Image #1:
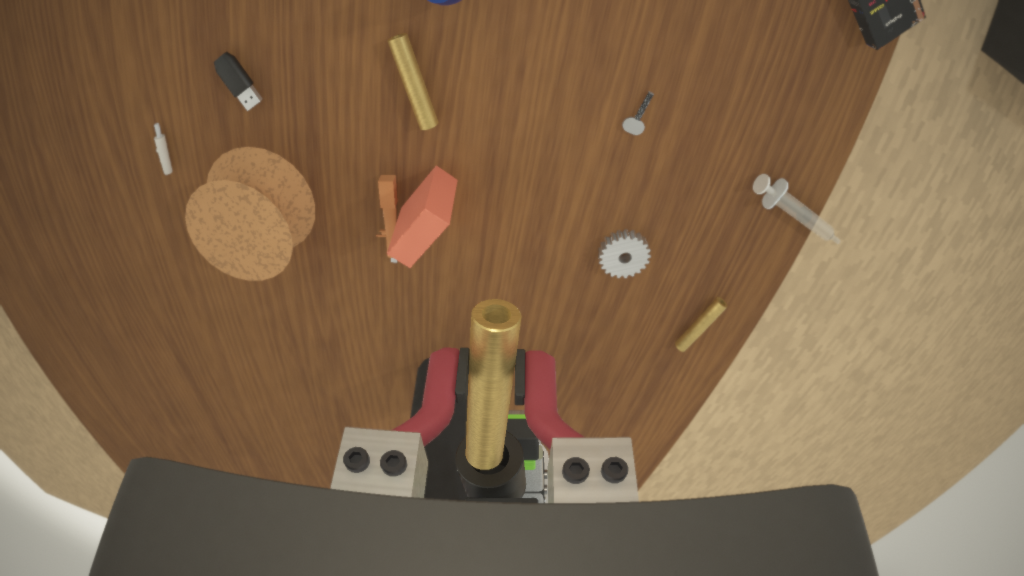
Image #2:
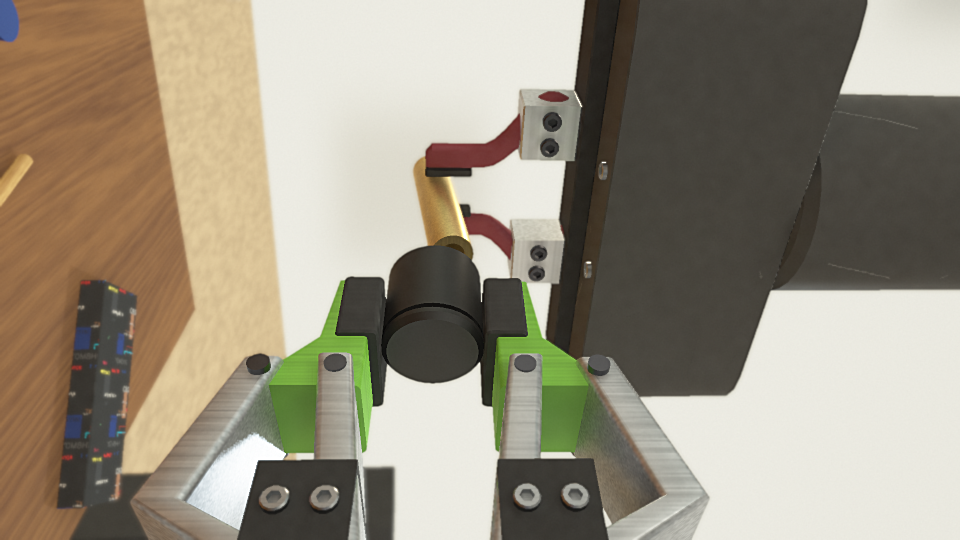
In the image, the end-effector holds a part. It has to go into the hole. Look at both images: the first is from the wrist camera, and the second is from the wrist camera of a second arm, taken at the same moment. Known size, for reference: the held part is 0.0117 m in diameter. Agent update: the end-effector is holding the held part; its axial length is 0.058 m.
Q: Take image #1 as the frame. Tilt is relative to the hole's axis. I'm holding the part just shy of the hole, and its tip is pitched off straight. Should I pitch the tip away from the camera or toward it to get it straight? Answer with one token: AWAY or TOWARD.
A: AWAY
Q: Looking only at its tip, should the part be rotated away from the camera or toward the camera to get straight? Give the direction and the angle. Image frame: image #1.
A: Away from the camera, 5°
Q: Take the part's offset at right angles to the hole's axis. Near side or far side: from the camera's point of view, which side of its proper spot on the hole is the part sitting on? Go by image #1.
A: Near side
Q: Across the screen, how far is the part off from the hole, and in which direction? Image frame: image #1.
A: 1.4 mm to the left
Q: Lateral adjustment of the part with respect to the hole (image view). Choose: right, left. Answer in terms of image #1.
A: Right
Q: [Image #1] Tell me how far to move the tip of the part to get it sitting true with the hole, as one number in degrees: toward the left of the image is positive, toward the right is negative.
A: -10°
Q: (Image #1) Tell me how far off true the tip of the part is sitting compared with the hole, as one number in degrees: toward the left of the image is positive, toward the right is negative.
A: 10°
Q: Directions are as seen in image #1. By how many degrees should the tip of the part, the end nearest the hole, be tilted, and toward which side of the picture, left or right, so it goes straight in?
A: 10° to the right
